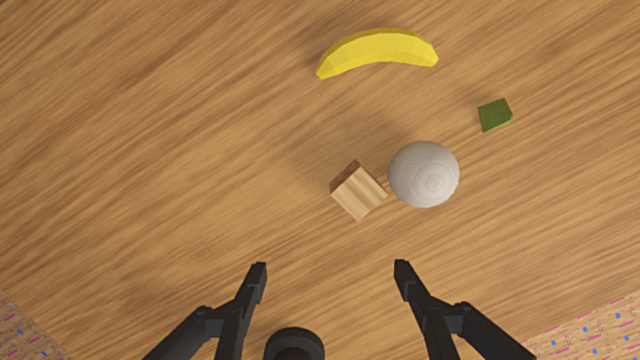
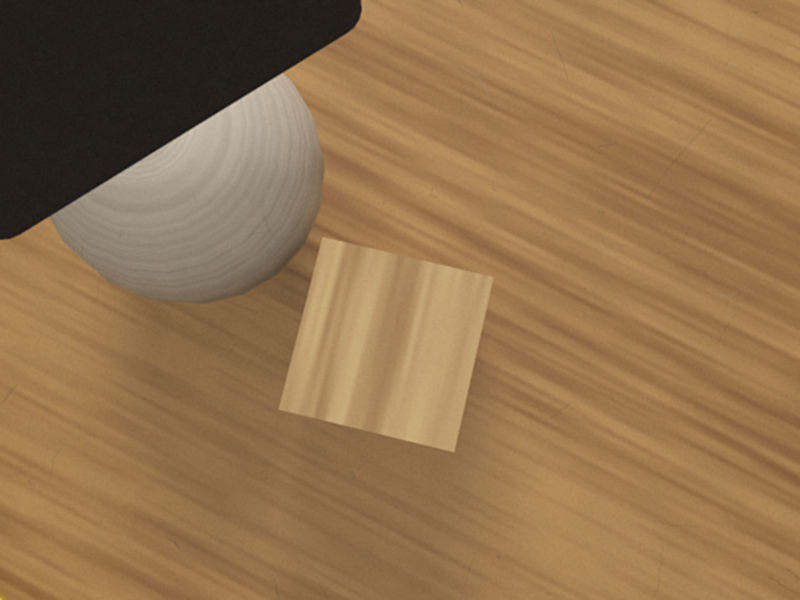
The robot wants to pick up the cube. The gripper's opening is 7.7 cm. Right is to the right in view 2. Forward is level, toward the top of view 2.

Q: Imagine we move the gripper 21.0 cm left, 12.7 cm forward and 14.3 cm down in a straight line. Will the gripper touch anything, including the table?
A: No.
